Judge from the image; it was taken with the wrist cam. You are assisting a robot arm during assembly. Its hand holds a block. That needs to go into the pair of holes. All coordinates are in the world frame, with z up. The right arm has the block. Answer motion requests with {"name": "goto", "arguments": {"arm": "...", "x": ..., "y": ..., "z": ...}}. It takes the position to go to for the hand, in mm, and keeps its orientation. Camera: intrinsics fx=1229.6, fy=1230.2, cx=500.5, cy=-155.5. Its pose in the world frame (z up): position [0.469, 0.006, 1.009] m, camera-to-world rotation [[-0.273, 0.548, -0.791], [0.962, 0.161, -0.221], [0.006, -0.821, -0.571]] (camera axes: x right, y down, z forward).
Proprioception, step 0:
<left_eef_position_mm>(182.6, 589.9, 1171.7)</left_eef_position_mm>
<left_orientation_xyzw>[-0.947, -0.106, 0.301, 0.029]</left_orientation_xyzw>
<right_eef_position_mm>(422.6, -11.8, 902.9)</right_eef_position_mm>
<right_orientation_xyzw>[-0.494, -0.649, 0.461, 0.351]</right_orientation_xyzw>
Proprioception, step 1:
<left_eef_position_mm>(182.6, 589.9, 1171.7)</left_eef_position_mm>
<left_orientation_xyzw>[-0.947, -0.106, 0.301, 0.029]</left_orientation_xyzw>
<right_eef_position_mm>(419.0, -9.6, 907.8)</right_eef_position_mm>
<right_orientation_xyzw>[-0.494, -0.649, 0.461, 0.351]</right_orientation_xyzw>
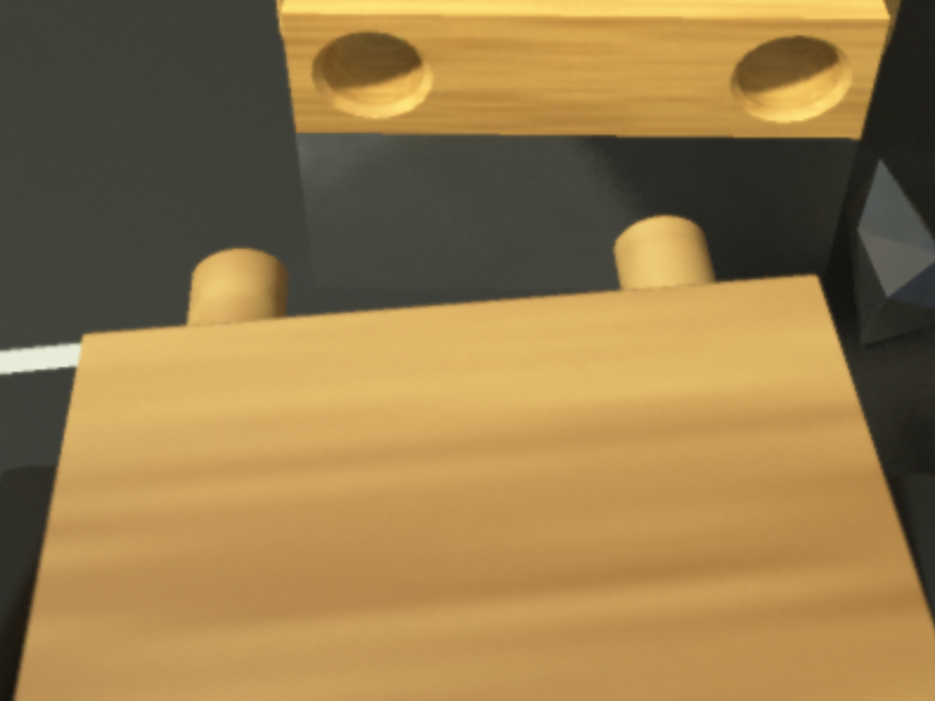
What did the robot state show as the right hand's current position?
(419.0, -9.6, 907.8)

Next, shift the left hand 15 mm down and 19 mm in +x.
{"name": "goto", "arguments": {"arm": "left", "x": 201.6, "y": 589.9, "z": 1156.7}}

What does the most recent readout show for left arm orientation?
[-0.947, -0.106, 0.301, 0.029]

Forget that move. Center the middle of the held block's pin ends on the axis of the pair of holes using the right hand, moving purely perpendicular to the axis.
{"name": "goto", "arguments": {"arm": "right", "x": 415.8, "y": 2.2, "z": 922.3}}

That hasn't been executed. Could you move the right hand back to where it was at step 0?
{"name": "goto", "arguments": {"arm": "right", "x": 422.6, "y": -11.8, "z": 902.9}}
